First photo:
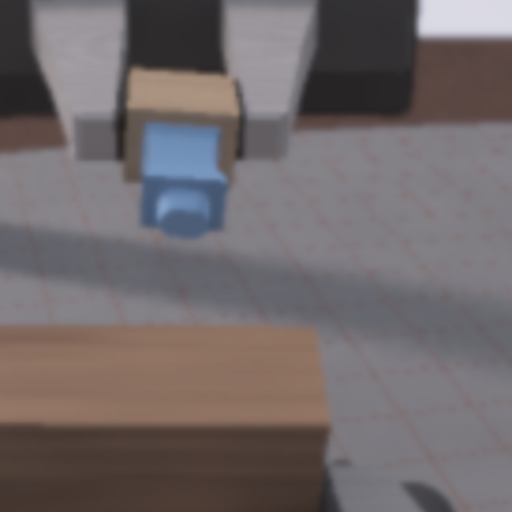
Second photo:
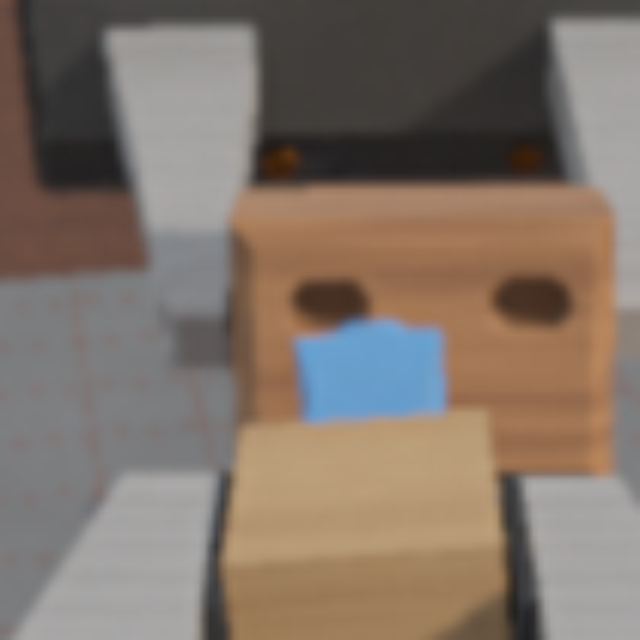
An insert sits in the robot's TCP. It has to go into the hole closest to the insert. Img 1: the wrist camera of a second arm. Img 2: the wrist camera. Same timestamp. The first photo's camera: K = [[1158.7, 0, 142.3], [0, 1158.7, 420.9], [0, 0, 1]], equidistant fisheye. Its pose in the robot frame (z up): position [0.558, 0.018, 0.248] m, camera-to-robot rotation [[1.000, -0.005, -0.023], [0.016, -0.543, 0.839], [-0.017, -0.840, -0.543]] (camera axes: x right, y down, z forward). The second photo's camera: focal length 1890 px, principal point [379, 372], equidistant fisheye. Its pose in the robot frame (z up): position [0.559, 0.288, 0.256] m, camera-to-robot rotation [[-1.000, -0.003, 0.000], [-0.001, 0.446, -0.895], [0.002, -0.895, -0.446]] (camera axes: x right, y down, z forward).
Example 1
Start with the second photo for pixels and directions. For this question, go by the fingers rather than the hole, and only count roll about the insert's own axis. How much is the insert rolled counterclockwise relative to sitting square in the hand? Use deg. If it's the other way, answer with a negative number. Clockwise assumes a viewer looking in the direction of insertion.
4.8

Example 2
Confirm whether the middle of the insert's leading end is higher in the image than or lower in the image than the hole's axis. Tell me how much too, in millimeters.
higher, 3.0 mm

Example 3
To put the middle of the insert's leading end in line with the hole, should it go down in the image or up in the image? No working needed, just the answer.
down

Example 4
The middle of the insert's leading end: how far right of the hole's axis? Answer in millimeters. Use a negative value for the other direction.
4.2

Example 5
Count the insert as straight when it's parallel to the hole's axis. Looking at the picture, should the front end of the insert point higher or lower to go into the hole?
lower

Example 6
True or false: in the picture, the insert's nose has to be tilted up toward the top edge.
False
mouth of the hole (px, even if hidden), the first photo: [224, 369]
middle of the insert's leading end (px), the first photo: [184, 224]
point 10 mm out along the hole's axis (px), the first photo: [221, 313]
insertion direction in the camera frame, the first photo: [-0.01, 0.69, -0.73]
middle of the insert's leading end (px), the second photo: [371, 344]
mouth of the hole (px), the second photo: [327, 307]
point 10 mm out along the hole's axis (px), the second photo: [324, 334]
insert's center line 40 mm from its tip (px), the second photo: [370, 604]
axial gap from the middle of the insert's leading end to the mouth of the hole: 24.4 mm
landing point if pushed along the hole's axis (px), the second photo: [372, 276]
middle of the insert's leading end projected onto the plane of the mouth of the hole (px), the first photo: [187, 348]

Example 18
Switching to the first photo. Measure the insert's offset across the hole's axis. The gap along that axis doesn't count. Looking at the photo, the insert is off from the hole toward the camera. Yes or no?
Yes

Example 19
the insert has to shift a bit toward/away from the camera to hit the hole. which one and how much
away, 3.2 mm

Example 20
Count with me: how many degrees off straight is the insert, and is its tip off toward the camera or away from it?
8.3 degrees, toward the camera.
